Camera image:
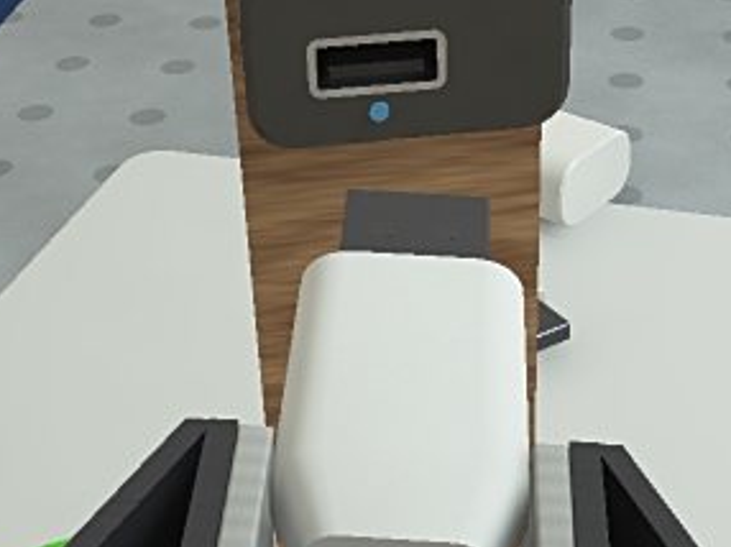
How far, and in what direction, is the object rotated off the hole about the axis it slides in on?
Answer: 3.9 degrees clockwise
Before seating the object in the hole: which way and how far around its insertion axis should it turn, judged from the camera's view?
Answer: counterclockwise 3.9°
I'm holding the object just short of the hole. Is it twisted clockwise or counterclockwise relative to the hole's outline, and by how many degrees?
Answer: Clockwise, 3.9 degrees.
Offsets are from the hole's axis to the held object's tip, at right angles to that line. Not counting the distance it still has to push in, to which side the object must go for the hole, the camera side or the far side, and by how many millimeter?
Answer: To the camera side, 1 mm.
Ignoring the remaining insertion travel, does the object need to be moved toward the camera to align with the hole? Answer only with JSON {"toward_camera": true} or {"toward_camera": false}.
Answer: {"toward_camera": true}
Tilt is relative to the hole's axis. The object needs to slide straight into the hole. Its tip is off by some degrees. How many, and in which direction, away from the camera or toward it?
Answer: 2.4 degrees, toward the camera.
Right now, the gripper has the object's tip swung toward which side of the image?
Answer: Right
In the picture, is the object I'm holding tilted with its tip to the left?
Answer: No
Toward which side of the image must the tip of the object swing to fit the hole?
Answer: Left
